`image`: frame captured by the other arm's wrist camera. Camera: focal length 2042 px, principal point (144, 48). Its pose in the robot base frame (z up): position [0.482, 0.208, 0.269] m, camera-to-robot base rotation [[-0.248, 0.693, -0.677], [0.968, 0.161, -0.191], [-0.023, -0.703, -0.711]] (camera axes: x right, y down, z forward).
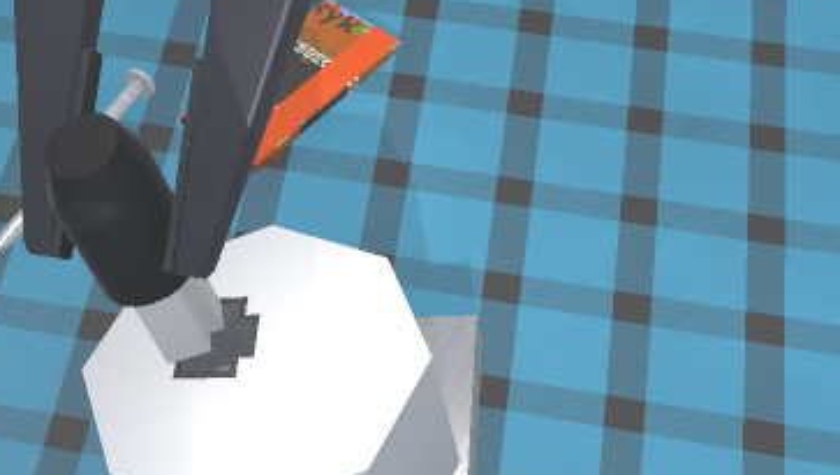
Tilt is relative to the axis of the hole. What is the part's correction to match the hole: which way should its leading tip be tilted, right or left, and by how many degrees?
Left, 6 degrees

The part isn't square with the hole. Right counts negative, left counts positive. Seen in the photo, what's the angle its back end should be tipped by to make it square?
-6°

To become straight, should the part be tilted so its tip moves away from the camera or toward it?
It should be tilted so its tip moves away from the camera.

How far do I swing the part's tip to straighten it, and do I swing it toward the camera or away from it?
2°, away from the camera

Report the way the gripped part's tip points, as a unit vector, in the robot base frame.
[-0.04, 0.34, -0.94]

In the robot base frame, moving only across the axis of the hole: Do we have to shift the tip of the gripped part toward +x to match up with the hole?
No

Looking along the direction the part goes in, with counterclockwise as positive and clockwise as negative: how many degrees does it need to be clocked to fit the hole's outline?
-13°

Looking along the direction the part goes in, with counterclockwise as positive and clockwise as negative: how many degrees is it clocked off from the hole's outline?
13°

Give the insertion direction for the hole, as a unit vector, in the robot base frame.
[-0.02, 0.24, -0.97]

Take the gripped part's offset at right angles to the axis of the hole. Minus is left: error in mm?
-2.6 mm

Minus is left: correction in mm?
2.6 mm

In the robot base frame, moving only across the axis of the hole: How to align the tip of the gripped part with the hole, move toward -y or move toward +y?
+y

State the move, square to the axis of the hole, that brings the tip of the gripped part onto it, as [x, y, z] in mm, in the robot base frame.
[-1.4, 2.1, 0.6]

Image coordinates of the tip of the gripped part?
(187, 327)

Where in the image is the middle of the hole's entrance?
(210, 337)

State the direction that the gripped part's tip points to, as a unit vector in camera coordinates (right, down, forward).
[0.36, 0.69, 0.63]

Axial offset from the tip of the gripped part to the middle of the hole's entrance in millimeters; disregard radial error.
4.1 mm

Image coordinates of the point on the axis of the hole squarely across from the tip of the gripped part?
(203, 320)

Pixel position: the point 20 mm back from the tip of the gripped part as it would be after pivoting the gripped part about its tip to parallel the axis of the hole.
(150, 237)

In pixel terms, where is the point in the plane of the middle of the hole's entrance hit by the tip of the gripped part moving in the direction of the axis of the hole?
(194, 344)
